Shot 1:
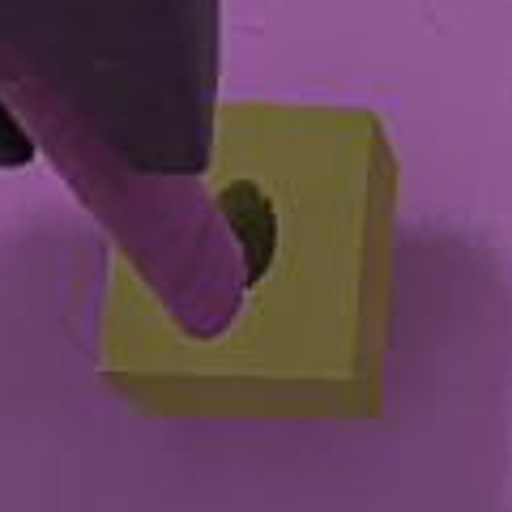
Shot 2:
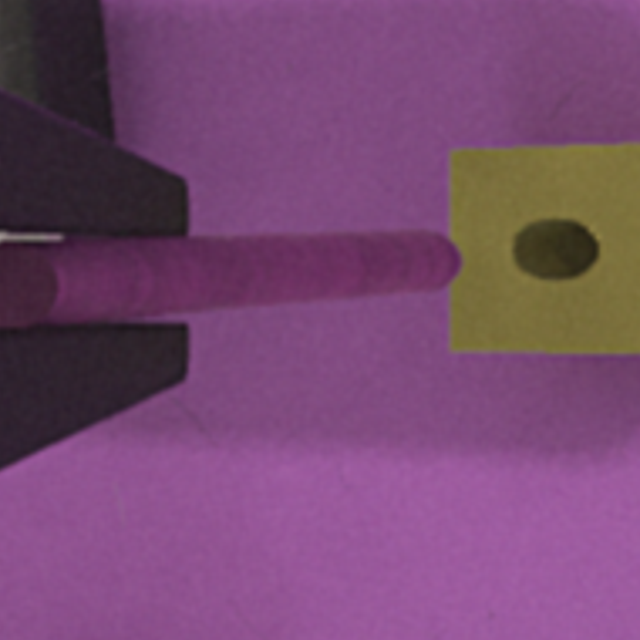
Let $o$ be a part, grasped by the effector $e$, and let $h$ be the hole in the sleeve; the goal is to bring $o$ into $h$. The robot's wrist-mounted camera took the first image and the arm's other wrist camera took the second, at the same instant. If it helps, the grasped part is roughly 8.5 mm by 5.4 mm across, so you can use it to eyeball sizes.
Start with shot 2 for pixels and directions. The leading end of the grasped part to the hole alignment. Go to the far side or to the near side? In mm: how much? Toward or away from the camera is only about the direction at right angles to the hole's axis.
7.2 mm to the near side
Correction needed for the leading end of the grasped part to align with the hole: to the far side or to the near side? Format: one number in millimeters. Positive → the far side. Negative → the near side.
-7.2
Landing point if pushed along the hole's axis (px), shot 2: [484, 262]
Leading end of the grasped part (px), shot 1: [206, 281]
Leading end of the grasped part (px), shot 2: [419, 260]
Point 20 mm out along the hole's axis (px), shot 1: [155, 117]
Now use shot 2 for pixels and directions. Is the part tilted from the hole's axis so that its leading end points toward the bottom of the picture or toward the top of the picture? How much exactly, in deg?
3° up
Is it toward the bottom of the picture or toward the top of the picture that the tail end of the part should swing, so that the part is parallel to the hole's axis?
Up
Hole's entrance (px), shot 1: [237, 236]
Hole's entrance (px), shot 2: [554, 249]
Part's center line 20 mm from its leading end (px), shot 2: [247, 270]
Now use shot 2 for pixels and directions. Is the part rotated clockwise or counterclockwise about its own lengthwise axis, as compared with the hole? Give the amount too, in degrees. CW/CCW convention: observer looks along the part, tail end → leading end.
0°
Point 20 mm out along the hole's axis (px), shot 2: [418, 244]
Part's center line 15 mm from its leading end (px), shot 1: [149, 197]
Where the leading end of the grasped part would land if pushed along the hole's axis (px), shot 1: [243, 328]
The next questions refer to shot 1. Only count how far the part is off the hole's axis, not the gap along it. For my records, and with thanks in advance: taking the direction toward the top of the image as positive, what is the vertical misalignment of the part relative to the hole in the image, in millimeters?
-7.2 mm
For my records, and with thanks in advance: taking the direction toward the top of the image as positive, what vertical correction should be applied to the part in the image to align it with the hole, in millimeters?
+7.2 mm
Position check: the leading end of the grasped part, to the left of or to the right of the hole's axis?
Right
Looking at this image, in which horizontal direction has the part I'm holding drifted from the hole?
To the right.
